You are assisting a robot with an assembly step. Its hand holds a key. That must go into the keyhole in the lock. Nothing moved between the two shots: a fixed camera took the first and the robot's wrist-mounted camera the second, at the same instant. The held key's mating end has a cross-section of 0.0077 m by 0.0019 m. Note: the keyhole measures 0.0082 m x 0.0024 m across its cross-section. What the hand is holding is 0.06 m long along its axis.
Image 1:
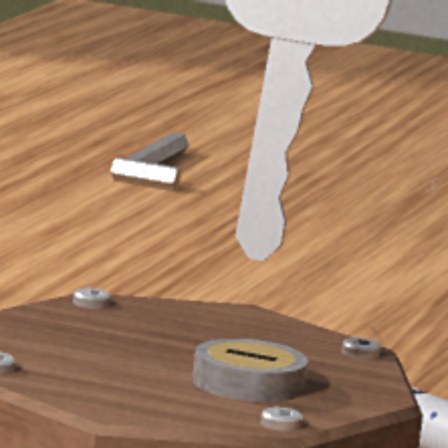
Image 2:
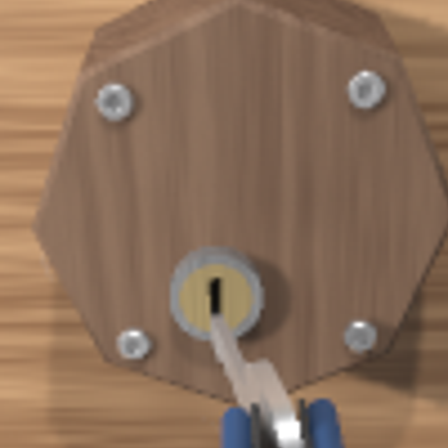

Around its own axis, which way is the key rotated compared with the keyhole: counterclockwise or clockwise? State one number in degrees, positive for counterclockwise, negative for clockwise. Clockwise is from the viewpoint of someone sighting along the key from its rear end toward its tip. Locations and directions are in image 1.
4

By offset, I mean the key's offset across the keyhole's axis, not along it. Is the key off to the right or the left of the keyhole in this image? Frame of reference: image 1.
The left

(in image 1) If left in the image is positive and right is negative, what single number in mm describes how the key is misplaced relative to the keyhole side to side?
+1 mm

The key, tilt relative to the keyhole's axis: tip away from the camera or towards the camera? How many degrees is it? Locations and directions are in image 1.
11° towards

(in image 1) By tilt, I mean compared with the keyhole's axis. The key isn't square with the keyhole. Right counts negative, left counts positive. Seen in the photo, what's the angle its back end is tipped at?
-4°

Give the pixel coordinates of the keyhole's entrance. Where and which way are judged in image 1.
(251, 355)

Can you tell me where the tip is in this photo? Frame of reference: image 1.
(257, 259)

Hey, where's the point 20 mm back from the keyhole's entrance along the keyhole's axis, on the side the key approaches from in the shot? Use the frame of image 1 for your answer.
(266, 231)

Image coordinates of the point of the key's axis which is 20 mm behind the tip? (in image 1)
(281, 131)

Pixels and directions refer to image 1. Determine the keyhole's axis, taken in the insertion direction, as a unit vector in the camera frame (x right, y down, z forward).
[-0.06, 0.93, 0.36]

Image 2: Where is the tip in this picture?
(215, 328)

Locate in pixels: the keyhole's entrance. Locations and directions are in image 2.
(215, 299)

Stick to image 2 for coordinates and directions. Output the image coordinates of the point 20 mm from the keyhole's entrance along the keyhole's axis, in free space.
(215, 344)

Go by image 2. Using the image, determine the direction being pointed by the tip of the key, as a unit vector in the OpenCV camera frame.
[-0.17, -0.52, 0.84]

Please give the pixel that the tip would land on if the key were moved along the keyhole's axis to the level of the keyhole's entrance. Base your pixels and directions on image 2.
(216, 294)

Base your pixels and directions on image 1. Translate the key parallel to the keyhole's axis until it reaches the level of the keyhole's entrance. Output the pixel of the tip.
(246, 354)
